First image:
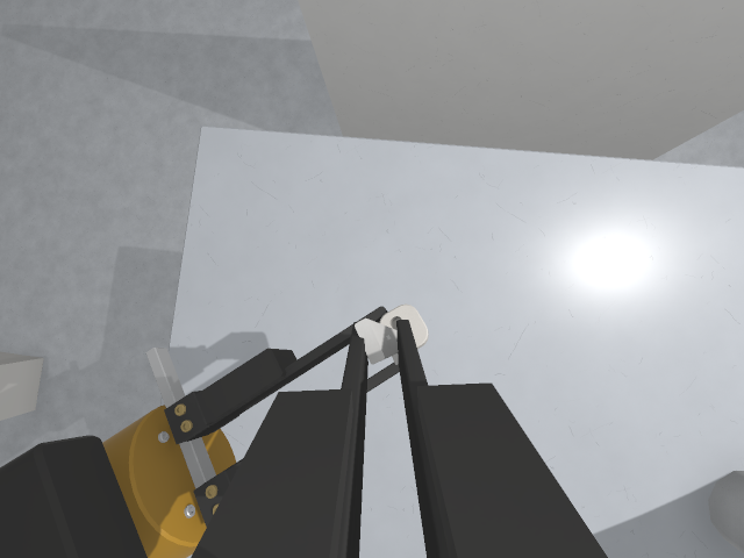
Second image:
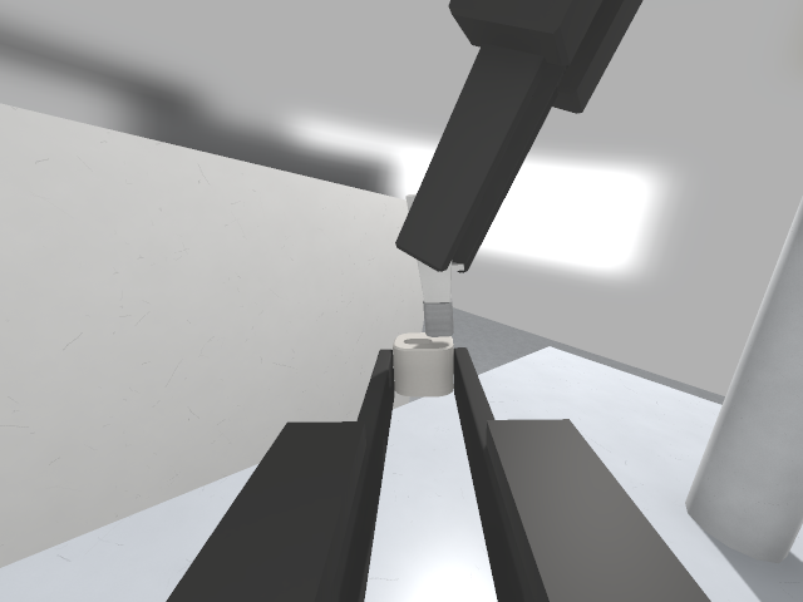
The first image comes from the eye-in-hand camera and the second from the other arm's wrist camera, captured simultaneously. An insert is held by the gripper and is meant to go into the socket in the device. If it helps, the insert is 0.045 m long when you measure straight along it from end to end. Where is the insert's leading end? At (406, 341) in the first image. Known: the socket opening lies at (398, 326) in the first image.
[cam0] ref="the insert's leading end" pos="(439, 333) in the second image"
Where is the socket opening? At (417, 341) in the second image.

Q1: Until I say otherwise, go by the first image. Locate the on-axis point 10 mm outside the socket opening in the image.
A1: (396, 324)
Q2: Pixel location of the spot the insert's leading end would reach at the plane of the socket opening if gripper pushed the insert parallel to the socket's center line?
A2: (406, 341)
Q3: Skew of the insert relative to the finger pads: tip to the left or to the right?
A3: Right
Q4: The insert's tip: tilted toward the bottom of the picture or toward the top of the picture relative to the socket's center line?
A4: Up
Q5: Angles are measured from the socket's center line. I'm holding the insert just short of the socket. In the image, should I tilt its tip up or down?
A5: Down
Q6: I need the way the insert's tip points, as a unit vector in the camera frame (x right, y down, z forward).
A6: [0.35, 0.17, 0.92]
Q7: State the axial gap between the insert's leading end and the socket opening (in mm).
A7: 3
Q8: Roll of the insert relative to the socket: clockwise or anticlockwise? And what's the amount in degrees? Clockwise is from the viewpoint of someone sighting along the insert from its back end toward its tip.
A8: 4° clockwise
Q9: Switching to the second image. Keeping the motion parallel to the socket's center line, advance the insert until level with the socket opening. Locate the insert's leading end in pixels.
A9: (439, 341)
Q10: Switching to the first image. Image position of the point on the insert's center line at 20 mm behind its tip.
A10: (392, 341)
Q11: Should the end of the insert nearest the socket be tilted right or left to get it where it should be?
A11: left
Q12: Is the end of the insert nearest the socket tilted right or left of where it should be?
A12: right
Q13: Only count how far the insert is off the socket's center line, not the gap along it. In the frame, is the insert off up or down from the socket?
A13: down
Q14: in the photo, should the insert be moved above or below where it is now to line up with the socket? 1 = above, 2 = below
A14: 1
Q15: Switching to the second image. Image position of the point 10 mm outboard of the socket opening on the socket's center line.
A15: (416, 312)
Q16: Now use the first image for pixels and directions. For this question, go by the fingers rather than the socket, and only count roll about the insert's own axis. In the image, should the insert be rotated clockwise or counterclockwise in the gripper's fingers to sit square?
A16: clockwise
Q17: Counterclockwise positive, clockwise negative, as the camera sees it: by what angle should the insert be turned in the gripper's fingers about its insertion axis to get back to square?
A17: -23°
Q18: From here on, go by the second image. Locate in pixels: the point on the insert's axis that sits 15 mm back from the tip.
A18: (436, 291)
